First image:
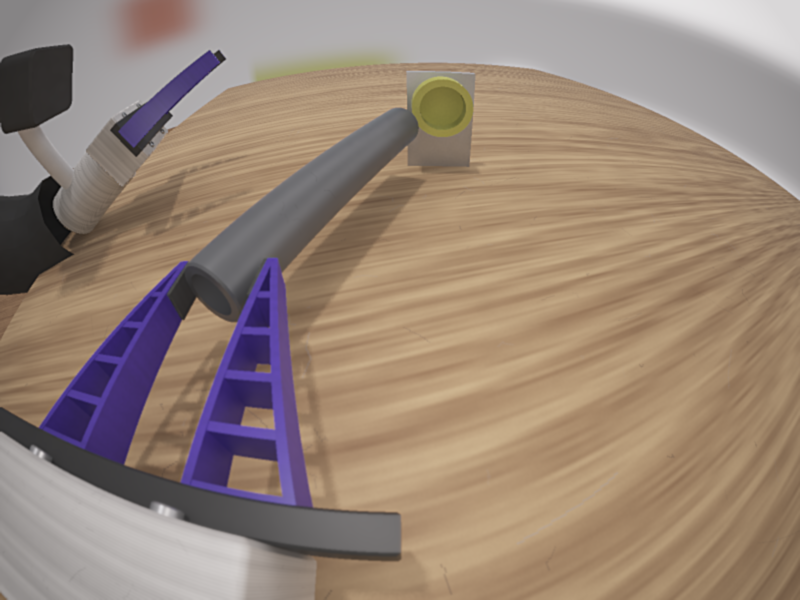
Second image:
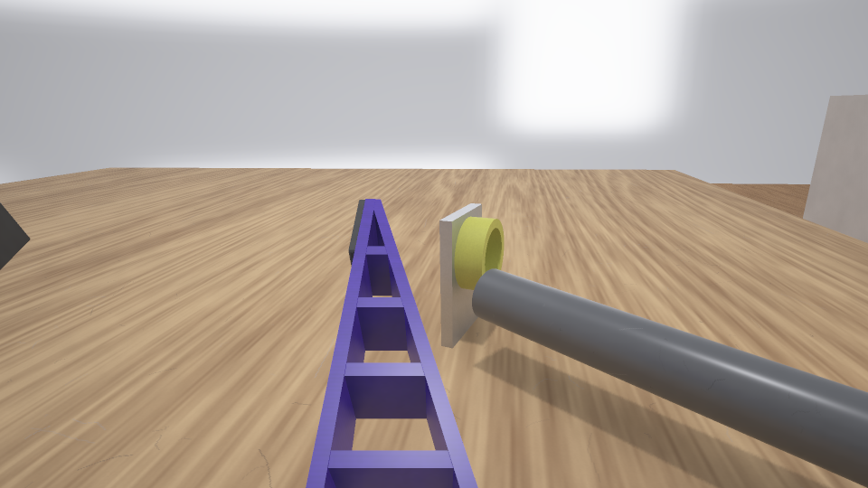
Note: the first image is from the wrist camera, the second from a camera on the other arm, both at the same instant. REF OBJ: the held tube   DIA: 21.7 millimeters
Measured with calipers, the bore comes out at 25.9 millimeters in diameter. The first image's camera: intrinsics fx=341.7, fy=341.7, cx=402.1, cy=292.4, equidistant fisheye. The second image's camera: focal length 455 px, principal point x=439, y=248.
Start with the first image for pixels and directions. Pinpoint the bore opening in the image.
x=443, y=108

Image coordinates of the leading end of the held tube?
x=399, y=126

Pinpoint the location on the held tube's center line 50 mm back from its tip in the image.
x=356, y=159

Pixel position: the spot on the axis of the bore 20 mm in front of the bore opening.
x=447, y=116

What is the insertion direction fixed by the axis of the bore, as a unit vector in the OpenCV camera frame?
[0.00, -0.68, 0.73]

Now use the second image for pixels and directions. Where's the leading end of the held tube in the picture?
x=488, y=293

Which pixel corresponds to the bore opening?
x=493, y=255

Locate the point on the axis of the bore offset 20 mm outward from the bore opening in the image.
x=536, y=260

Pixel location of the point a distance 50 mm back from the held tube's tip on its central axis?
x=601, y=336

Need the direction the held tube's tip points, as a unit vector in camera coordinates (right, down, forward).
[-0.70, -0.23, 0.67]

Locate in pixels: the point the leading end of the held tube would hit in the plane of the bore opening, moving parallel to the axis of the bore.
x=476, y=291

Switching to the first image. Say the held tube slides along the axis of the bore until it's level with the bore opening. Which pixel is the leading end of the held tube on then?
x=400, y=123

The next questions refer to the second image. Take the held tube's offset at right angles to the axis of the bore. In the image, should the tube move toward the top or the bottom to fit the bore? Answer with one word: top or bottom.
top

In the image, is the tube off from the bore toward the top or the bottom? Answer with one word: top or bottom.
bottom

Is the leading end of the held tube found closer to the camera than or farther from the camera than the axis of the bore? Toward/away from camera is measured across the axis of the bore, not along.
closer

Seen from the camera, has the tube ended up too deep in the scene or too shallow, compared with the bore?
Too shallow

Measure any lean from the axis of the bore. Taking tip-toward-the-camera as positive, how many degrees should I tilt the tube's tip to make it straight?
19 degrees

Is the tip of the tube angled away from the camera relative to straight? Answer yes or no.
yes

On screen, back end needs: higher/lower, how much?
Higher, 9°

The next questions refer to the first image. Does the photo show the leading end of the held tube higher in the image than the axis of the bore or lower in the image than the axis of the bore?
lower

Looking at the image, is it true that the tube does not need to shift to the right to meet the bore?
No

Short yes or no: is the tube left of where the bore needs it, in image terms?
Yes
